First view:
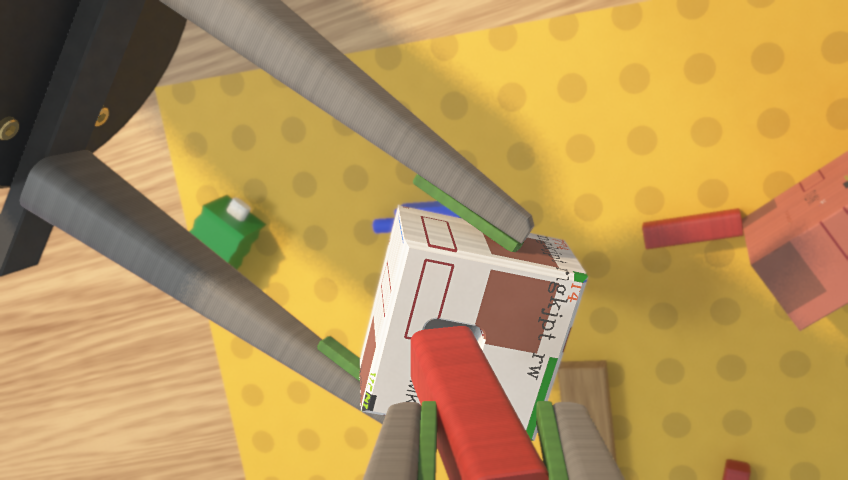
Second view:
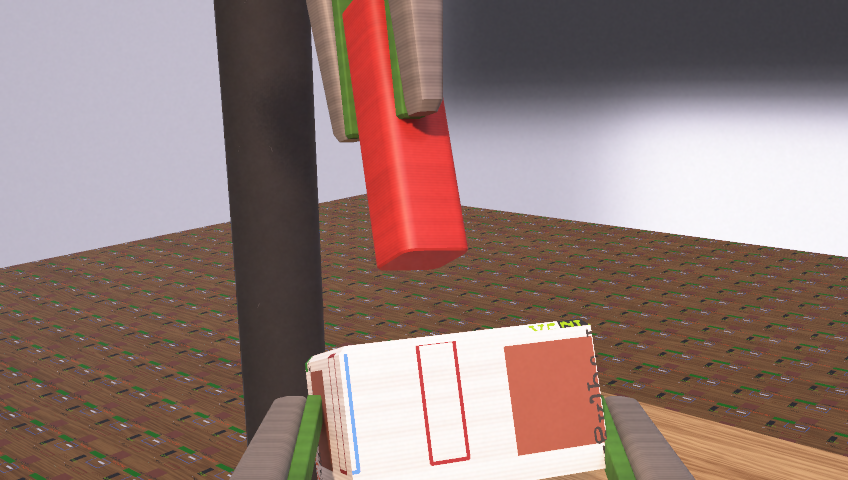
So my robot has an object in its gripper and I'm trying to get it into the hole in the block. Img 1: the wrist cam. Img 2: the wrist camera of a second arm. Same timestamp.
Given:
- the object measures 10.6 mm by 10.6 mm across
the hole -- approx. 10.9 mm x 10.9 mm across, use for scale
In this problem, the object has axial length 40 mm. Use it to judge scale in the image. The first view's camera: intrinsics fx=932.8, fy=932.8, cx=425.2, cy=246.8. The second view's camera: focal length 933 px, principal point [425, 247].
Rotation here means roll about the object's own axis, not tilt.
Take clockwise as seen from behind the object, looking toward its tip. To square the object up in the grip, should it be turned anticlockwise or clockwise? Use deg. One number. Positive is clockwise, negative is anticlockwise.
-0.5
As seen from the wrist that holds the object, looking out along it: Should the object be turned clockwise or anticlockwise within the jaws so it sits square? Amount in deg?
0.5° anticlockwise
